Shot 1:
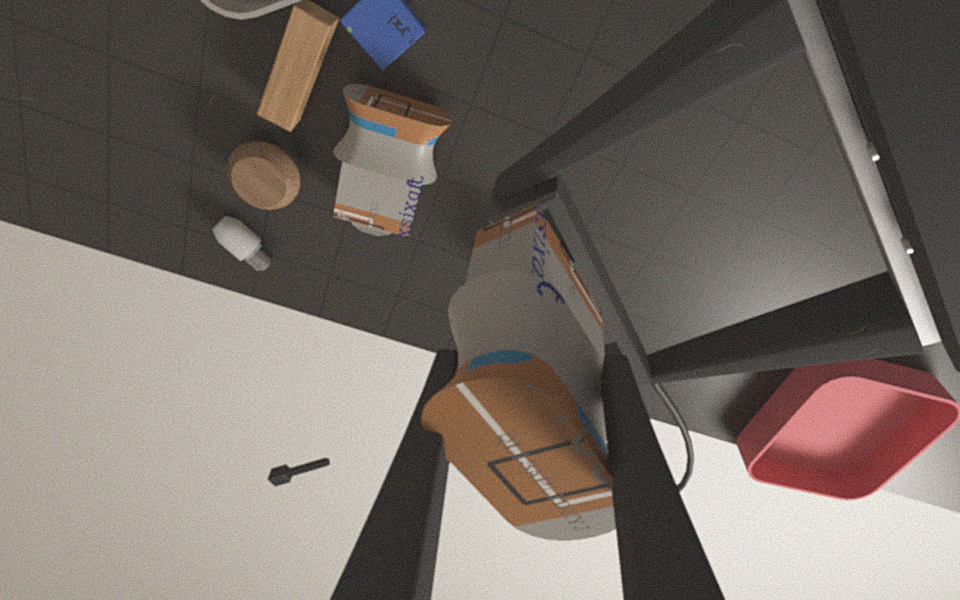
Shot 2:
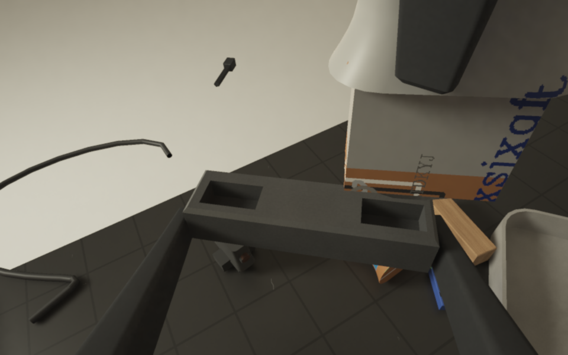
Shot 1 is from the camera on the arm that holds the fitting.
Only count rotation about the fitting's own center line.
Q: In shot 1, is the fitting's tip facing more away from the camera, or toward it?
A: Away
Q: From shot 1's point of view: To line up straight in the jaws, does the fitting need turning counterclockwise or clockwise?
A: Clockwise
